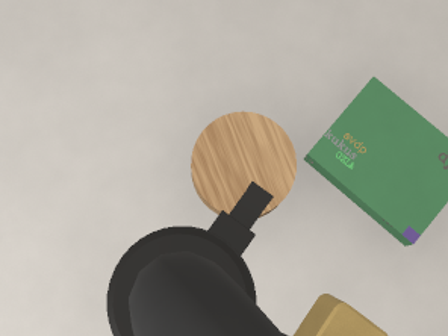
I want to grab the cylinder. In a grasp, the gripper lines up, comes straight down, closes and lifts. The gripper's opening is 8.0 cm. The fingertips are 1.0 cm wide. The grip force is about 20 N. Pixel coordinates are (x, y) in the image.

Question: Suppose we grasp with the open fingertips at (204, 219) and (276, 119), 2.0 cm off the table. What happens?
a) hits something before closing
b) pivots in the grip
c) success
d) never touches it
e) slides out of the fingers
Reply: c
